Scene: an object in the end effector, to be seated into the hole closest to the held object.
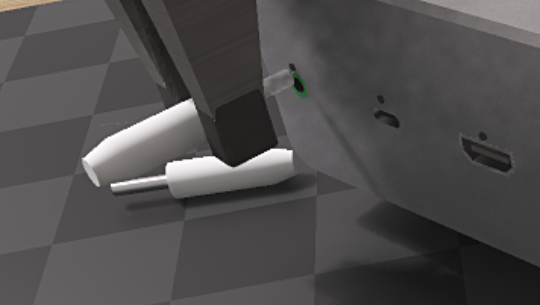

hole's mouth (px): [298, 85]
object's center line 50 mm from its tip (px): [106, 165]
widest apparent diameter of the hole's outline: 18 px
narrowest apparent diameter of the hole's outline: 8 px
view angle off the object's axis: 67°
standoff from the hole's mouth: 1.7 mm
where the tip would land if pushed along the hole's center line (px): [296, 72]

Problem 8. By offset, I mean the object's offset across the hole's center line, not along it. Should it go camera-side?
No.

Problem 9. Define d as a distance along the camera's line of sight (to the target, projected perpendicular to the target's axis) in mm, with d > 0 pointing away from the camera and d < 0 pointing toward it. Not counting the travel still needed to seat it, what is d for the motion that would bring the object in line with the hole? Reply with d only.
2.4

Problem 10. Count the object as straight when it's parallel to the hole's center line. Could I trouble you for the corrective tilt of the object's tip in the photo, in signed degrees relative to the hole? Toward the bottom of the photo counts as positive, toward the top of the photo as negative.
-3°

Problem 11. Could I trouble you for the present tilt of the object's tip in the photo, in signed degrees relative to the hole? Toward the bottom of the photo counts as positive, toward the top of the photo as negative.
+3°

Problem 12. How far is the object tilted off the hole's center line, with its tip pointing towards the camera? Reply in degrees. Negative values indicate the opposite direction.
6
